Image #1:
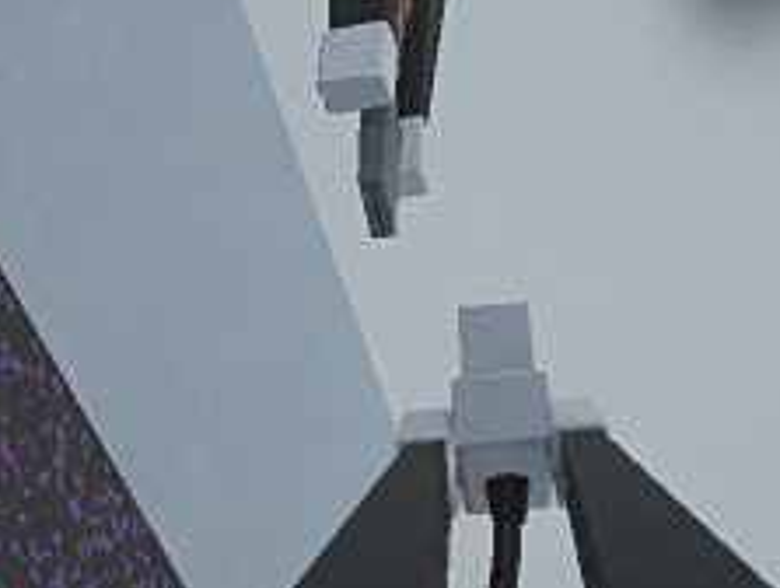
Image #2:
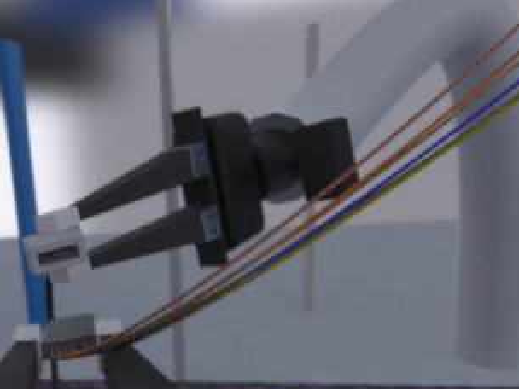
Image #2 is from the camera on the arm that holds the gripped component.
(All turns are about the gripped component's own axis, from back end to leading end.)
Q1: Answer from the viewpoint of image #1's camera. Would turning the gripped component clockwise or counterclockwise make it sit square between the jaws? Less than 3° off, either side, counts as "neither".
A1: counterclockwise
